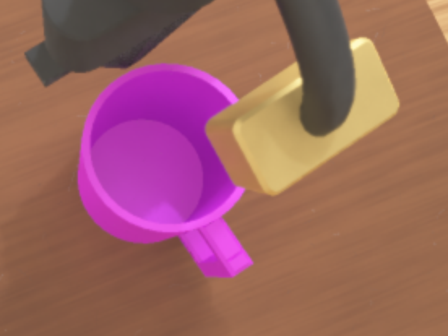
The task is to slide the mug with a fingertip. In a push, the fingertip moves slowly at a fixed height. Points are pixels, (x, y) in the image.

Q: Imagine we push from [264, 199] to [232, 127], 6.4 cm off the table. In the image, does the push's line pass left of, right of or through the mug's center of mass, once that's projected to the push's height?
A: Right of it

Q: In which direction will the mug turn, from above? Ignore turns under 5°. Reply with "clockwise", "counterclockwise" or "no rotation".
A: counterclockwise
